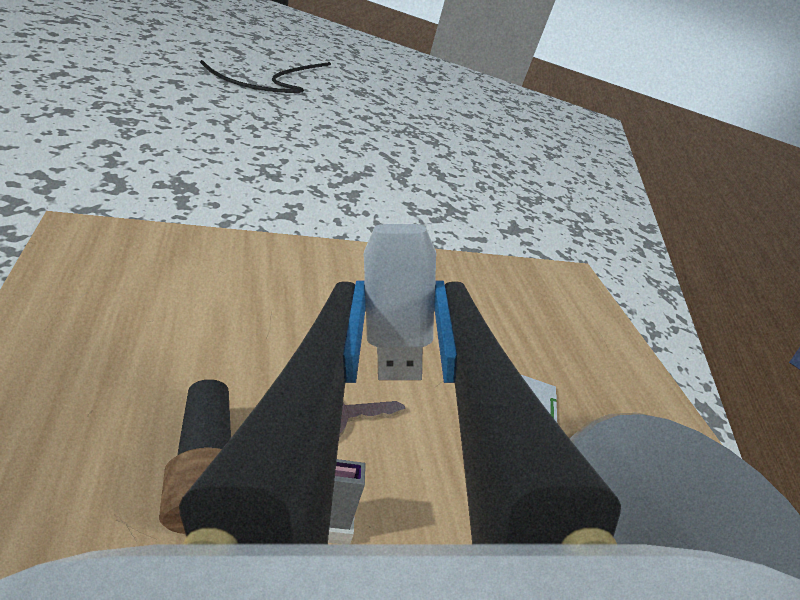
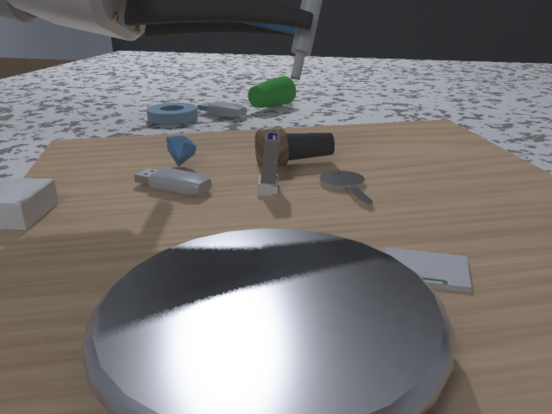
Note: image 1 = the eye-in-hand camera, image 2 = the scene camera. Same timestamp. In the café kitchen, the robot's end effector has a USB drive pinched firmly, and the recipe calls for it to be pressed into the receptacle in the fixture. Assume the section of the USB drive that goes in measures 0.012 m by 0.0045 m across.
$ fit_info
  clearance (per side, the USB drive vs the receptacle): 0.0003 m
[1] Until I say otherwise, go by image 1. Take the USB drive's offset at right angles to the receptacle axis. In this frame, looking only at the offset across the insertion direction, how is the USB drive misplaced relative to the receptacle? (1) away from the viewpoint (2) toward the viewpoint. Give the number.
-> 1

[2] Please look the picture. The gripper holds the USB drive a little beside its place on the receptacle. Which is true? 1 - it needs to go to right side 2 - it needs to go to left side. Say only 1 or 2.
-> 2

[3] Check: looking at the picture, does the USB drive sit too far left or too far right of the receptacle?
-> Too far right

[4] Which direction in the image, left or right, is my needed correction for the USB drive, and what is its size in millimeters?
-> Left, 8.3 mm

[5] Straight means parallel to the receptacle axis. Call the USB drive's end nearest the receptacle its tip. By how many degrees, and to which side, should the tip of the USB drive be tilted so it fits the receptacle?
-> 15° to the left

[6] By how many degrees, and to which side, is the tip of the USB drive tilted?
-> 15° to the right

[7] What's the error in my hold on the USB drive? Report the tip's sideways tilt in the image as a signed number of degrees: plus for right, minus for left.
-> 15°

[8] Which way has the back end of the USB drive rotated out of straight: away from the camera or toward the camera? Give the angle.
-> Away from the camera, 3°

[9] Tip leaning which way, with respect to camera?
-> Toward the camera.

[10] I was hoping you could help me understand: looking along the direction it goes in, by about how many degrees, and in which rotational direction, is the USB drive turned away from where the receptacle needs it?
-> 3° clockwise

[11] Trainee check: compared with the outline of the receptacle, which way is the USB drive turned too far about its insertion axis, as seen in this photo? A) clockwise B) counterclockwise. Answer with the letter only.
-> A

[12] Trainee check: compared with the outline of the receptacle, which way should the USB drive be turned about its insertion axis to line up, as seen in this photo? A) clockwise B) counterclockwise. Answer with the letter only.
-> B
